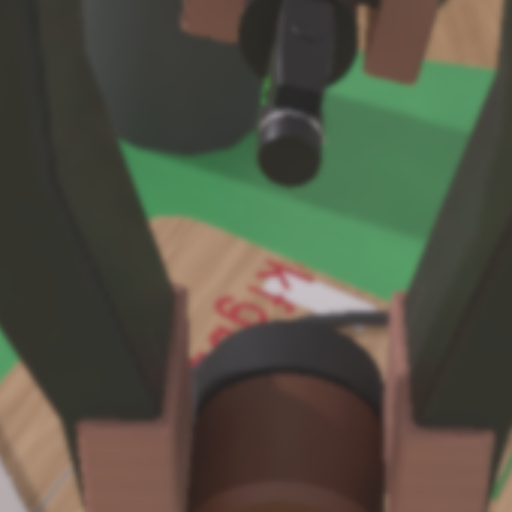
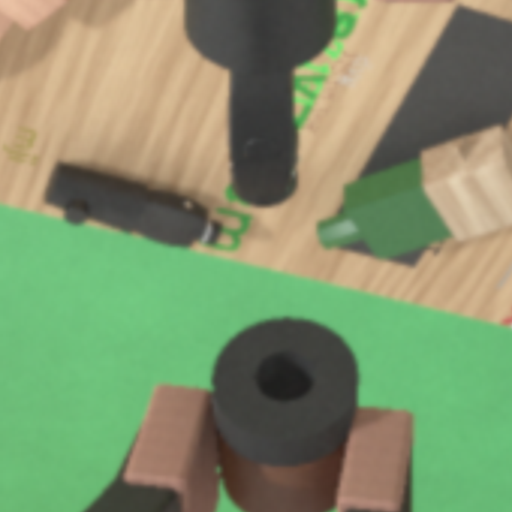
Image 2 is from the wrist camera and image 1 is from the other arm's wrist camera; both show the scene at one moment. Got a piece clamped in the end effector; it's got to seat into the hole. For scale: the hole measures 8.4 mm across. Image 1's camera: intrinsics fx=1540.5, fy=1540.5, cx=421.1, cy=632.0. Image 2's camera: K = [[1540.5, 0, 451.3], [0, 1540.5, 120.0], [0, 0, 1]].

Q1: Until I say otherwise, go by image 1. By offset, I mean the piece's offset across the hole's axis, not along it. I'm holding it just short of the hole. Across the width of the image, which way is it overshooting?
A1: To the left.
